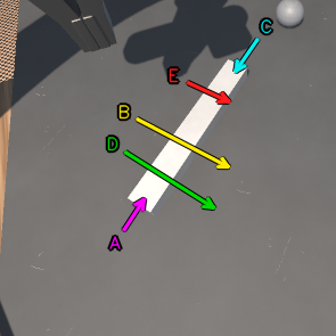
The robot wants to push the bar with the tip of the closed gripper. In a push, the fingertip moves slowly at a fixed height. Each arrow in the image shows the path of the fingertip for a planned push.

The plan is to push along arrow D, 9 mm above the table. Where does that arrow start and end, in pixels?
From [125, 152] to [213, 207]

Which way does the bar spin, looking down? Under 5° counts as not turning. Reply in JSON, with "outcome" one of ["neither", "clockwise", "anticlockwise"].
{"outcome": "anticlockwise"}
